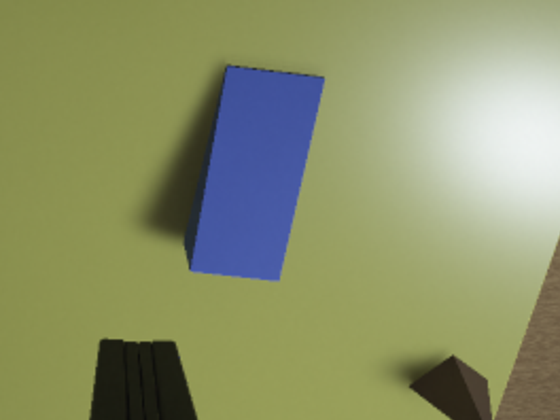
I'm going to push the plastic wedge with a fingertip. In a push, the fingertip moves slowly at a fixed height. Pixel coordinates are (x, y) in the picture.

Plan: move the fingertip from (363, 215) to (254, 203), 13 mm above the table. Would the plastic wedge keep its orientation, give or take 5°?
Yes.
